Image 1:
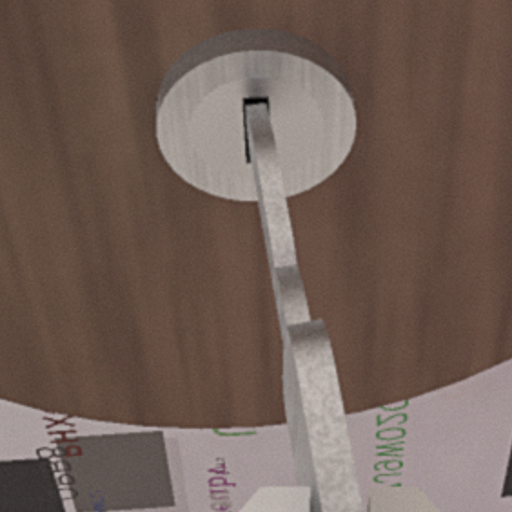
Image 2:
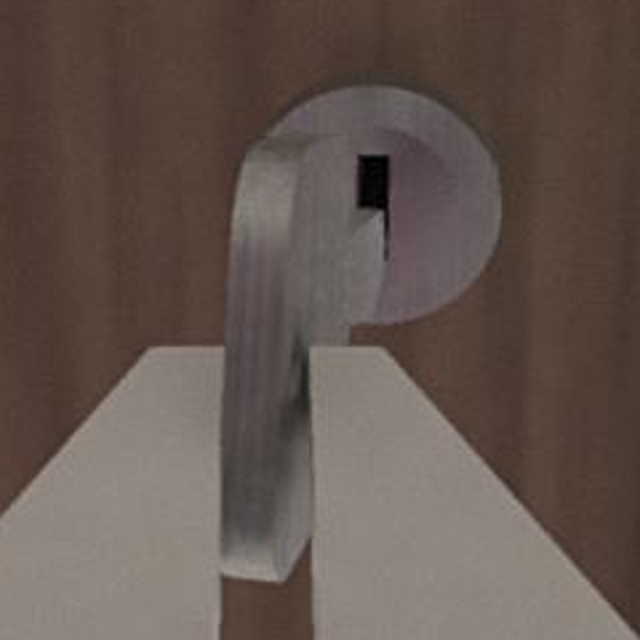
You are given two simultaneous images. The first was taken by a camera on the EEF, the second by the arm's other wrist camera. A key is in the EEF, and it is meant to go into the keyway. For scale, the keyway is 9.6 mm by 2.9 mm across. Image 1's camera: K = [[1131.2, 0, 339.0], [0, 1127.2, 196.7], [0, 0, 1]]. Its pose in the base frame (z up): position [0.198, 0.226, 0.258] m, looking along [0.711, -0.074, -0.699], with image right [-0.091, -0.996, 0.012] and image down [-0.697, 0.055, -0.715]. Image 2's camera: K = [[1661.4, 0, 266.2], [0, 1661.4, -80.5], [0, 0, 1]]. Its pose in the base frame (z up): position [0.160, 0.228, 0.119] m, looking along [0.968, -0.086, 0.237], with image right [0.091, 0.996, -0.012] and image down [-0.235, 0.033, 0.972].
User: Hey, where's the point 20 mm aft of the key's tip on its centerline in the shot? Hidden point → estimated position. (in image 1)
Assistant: [286, 281]
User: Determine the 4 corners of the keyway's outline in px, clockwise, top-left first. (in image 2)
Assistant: [356, 153], [391, 155], [387, 259], [354, 258]
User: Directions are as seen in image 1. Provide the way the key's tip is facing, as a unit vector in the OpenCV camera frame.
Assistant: [-0.19, -0.87, 0.45]
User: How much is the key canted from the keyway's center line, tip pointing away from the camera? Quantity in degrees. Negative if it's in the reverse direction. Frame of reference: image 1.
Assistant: -18
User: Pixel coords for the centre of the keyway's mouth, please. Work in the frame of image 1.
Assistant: [257, 130]
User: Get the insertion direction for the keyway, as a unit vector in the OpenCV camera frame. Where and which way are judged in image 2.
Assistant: [0.09, -0.23, 0.97]
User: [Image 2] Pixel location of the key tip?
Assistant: [371, 258]
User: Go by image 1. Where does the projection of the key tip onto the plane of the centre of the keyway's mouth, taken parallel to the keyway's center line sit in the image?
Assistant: [255, 102]
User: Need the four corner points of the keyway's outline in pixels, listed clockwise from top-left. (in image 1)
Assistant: [241, 97], [268, 95], [271, 161], [245, 163]
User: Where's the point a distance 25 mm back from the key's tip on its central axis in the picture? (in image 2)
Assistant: [326, 302]
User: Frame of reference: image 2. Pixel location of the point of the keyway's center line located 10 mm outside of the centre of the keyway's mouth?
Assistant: [368, 257]
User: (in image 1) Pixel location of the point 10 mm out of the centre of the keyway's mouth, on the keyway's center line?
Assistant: [260, 193]
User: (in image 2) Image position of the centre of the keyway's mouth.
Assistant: [372, 207]
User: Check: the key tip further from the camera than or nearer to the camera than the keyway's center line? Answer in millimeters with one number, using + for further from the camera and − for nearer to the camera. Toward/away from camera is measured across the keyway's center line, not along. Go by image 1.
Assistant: -4.0
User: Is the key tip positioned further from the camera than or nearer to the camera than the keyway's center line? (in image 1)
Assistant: Nearer
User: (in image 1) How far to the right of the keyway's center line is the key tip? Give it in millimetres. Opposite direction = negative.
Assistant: 0.0
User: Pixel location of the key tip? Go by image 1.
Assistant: [255, 111]
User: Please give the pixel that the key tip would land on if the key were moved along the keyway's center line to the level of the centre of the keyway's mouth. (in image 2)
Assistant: [371, 250]
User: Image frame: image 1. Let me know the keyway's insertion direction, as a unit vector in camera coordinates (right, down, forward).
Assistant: [-0.09, -0.70, 0.71]
